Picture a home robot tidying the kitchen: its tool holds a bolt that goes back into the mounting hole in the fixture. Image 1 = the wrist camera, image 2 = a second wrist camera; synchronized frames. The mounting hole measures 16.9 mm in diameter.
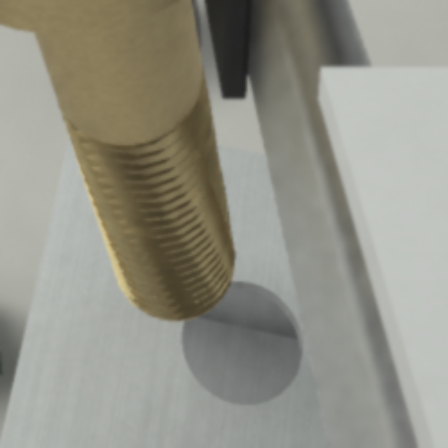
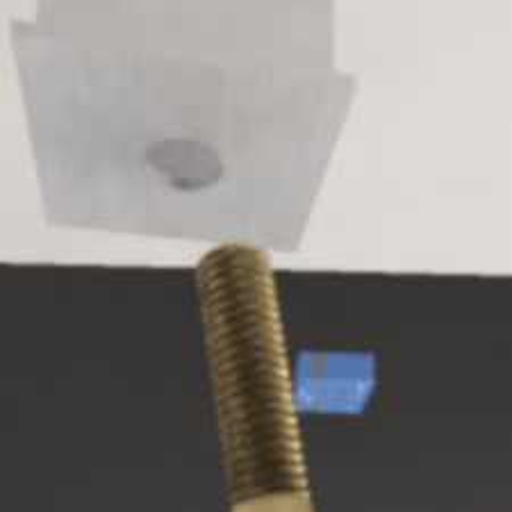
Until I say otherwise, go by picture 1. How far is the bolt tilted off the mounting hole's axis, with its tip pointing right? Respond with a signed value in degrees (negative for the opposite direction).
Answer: 9
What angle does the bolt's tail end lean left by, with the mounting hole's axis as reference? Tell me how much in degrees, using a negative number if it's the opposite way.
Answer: 9
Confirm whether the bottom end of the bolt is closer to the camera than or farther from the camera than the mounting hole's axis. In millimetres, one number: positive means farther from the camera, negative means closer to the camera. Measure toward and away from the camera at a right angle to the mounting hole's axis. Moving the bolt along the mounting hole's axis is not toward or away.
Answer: 0.4
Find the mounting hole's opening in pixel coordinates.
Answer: (242, 341)
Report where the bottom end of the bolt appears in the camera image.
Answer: (176, 263)
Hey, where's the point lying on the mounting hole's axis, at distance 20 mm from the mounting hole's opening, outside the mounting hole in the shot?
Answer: (257, 292)
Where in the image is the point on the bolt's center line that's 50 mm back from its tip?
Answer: (131, 88)
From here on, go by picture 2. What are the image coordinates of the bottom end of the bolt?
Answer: (232, 261)
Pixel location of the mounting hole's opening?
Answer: (183, 165)
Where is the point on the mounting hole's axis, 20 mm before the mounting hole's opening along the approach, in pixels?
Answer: (180, 250)
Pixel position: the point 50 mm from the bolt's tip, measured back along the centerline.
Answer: (268, 490)
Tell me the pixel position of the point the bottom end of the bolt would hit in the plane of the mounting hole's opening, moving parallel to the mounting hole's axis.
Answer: (234, 176)
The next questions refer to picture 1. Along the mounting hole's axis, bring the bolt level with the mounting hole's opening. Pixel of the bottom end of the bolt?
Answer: (166, 314)
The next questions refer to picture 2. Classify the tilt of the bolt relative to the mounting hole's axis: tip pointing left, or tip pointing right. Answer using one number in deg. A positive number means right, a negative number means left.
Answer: -9
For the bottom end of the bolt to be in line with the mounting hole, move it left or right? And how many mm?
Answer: left, 10.9 mm
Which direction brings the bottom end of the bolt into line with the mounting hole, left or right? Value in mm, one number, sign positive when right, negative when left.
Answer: -10.9
